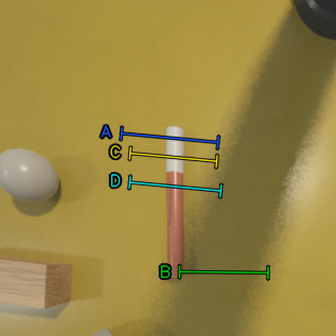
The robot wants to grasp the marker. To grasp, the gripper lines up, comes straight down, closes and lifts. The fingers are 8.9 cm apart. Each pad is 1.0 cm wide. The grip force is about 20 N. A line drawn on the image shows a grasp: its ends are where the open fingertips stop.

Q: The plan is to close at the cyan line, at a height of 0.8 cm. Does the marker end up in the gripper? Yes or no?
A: Yes
